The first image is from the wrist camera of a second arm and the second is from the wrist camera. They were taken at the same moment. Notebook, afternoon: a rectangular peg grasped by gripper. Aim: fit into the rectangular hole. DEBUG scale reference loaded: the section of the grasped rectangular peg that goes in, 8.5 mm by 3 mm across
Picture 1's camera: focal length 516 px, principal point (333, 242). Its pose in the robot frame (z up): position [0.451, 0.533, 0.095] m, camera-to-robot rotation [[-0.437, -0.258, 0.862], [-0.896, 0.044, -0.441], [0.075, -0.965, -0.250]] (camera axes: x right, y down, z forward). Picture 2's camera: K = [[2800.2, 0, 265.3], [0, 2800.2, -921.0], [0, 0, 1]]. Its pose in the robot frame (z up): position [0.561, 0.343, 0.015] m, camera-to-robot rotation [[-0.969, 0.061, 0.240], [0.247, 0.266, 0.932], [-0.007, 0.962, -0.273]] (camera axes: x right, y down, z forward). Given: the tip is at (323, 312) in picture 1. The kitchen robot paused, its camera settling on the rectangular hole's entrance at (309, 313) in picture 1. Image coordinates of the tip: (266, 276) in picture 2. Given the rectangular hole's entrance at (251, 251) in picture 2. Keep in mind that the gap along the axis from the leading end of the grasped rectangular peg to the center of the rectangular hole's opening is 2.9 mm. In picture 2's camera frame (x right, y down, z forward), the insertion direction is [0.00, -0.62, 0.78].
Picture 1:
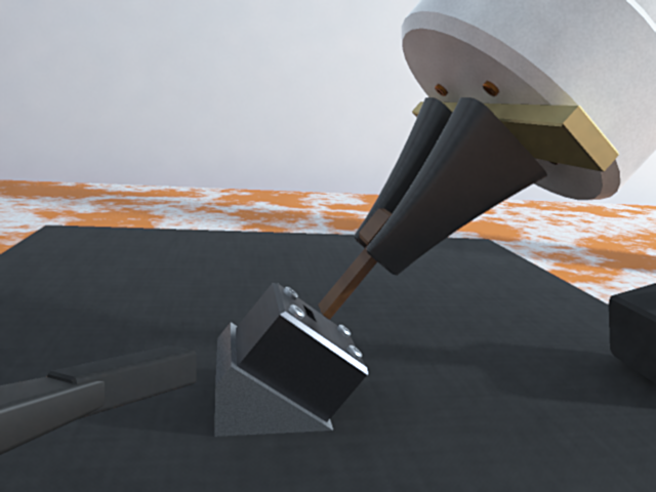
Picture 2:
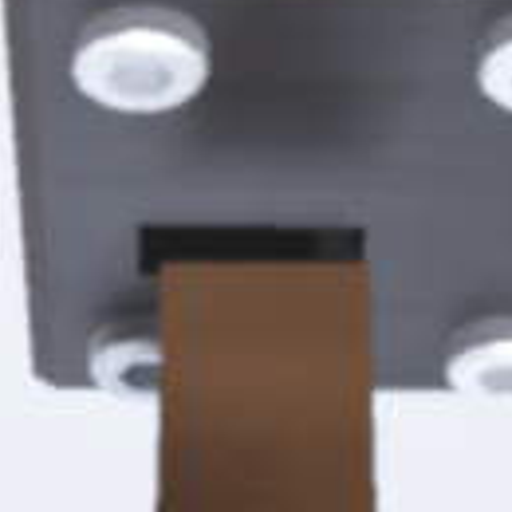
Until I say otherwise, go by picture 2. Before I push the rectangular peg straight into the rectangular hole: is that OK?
Not yet. Shift the rectangular peg 1 mm left and 3 mm farther from the camera. Then push it straight in.
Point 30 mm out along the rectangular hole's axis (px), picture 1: (368, 241)
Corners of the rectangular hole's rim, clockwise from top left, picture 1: (302, 304), (312, 310), (316, 322), (306, 315)
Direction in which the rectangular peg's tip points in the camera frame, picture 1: [-0.63, 0.77, 0.08]
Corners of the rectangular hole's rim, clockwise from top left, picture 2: (136, 224), (366, 226), (362, 276), (138, 275)
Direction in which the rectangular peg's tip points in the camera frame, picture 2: [0.00, -0.62, 0.78]
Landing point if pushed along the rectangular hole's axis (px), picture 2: (266, 209)
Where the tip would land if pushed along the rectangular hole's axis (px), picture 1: (317, 319)
